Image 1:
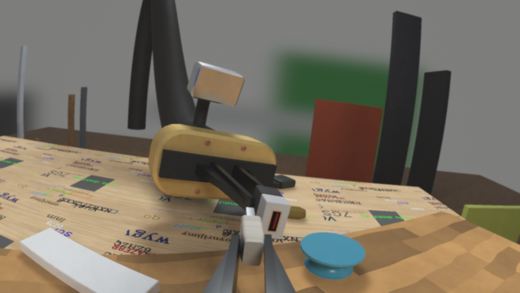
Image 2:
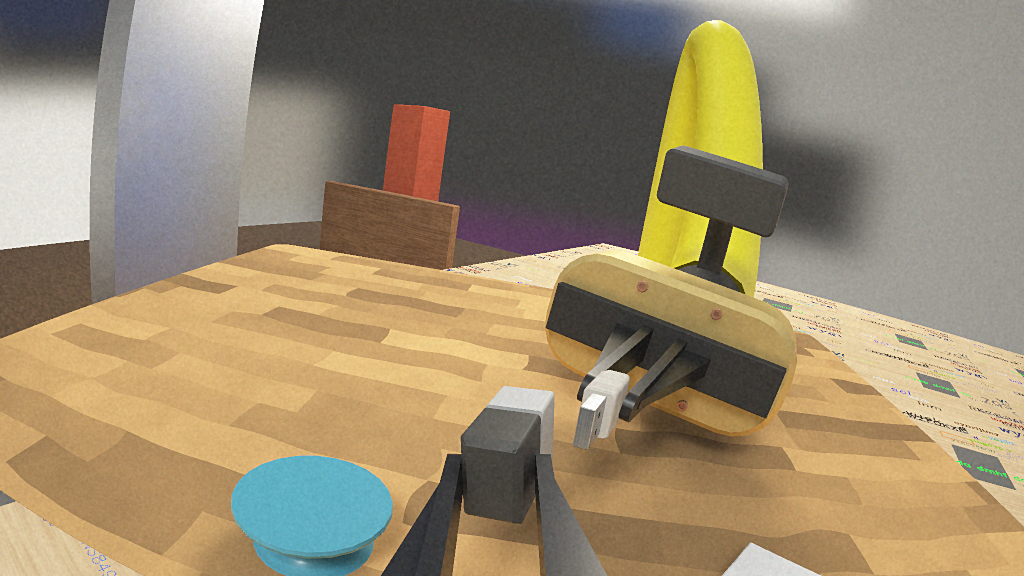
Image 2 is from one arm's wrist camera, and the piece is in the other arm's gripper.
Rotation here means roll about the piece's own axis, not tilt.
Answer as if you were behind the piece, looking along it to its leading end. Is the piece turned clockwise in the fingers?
yes
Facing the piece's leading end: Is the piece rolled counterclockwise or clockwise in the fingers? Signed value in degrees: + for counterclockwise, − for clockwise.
8
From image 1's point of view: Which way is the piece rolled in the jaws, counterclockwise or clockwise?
clockwise
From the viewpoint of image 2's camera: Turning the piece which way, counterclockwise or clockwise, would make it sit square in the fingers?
clockwise
